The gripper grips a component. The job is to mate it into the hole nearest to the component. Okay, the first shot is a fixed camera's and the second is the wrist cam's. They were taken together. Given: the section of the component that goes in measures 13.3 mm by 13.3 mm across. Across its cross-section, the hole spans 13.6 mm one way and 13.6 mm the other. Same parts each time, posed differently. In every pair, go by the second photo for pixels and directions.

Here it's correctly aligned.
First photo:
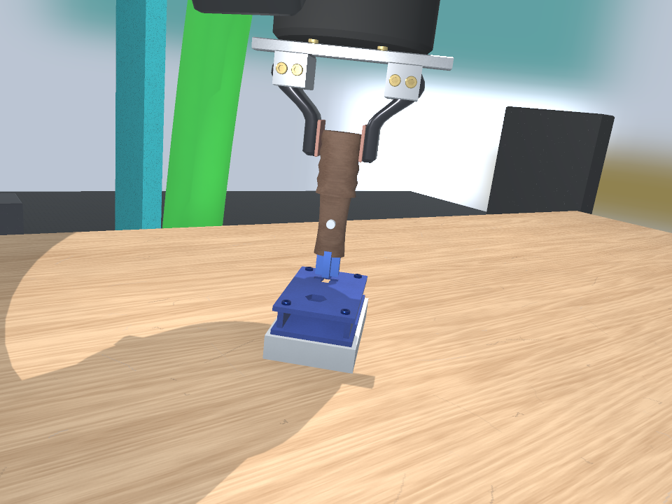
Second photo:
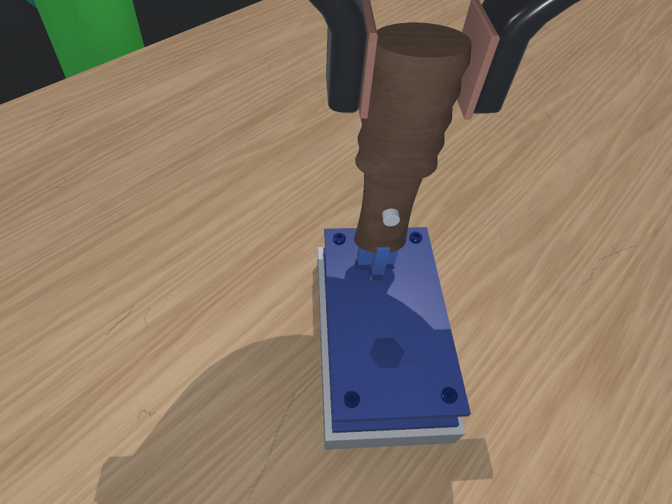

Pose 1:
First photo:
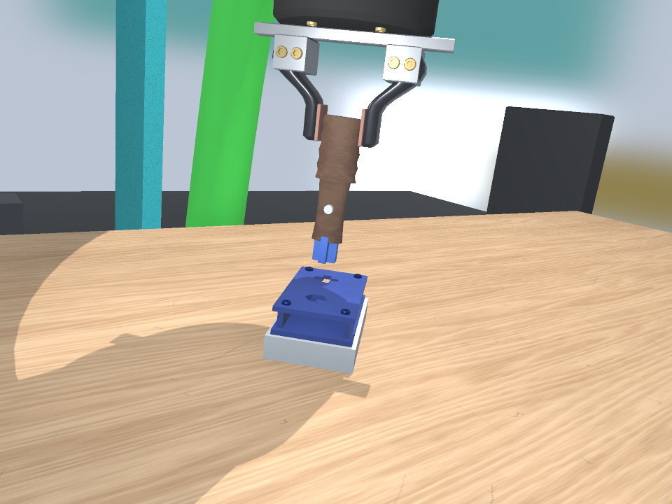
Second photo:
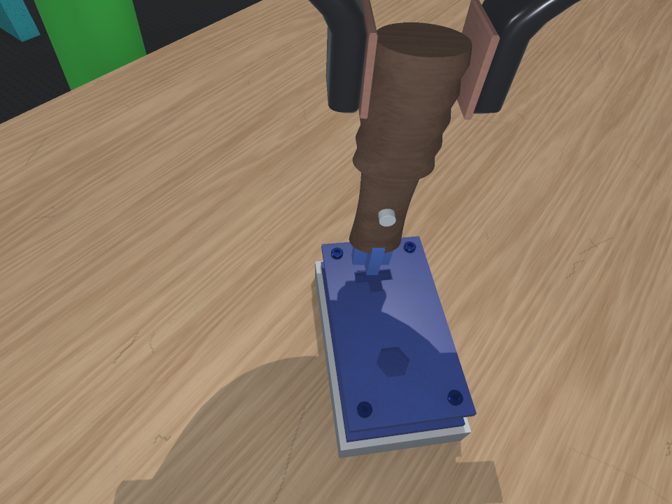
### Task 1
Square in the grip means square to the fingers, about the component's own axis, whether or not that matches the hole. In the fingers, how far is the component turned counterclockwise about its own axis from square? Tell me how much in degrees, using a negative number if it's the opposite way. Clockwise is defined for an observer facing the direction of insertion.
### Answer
0

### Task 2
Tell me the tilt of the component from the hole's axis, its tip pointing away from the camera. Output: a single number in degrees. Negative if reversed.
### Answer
-1

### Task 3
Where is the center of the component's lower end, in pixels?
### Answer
[369, 260]

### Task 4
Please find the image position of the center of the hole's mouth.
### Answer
[373, 275]

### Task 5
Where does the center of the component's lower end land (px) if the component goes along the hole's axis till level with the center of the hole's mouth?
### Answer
[366, 276]

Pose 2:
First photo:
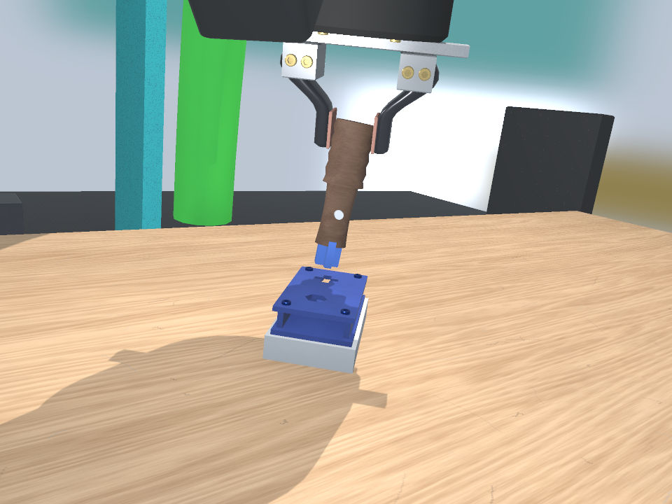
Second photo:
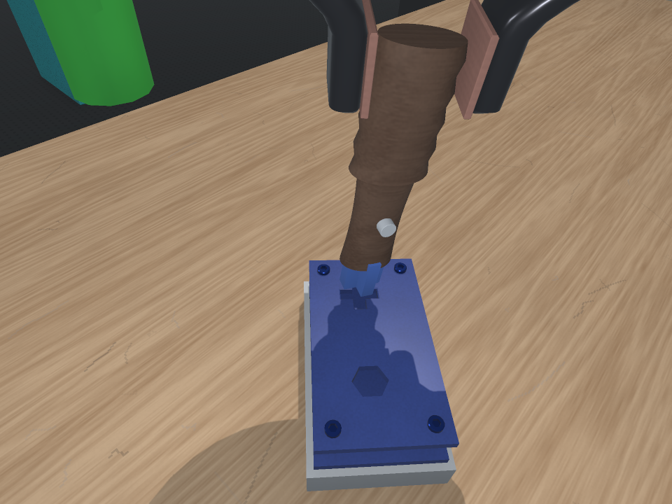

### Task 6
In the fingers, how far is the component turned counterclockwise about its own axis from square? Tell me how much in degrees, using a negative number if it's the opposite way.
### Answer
16

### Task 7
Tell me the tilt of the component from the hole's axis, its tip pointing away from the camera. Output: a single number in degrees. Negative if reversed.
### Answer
-1

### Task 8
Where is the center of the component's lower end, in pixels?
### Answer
[359, 281]

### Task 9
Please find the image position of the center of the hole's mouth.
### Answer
[359, 293]

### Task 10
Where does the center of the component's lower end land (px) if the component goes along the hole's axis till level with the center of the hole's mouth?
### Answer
[357, 298]

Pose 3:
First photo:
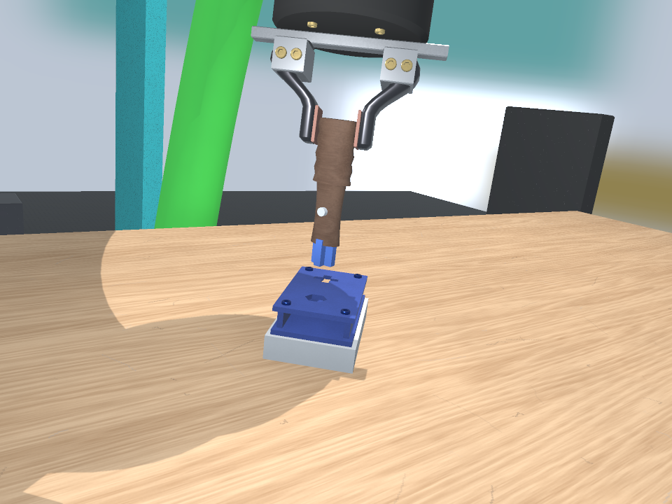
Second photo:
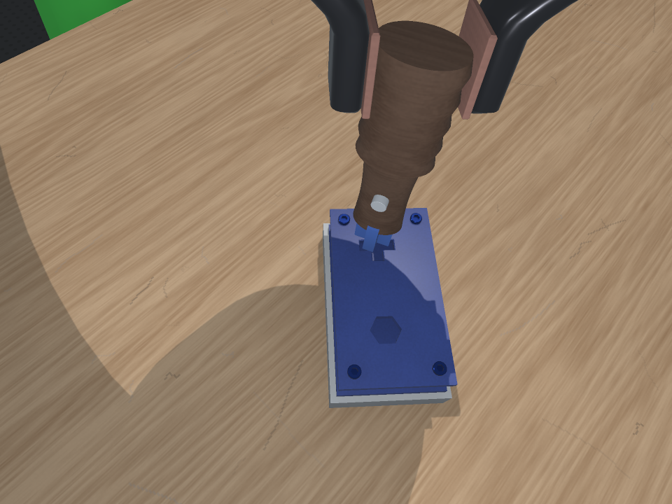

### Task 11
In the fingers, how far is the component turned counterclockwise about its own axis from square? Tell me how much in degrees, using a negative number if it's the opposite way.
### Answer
-23

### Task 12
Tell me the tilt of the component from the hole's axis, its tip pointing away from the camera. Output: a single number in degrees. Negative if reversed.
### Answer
0

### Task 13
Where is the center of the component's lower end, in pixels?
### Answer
[372, 236]

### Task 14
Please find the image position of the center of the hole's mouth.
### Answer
[377, 244]

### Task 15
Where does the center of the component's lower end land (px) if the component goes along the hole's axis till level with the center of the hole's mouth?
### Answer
[369, 247]

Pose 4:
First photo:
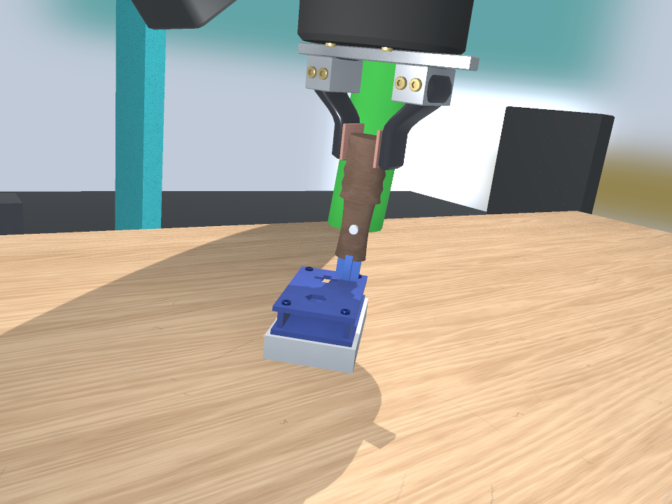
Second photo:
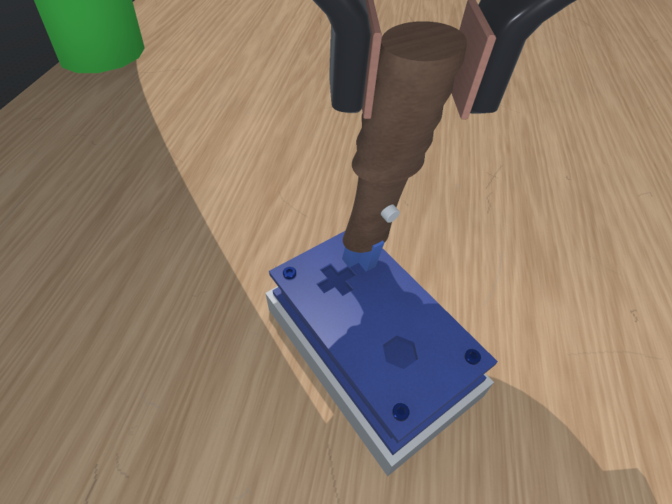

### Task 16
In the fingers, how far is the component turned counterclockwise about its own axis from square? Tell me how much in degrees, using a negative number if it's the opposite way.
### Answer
31

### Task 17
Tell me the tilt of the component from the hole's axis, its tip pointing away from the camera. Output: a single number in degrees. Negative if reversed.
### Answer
4

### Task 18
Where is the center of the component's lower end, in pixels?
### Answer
[359, 256]

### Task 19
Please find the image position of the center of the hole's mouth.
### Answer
[336, 279]

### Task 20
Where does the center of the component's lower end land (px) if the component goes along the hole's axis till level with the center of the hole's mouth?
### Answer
[359, 261]
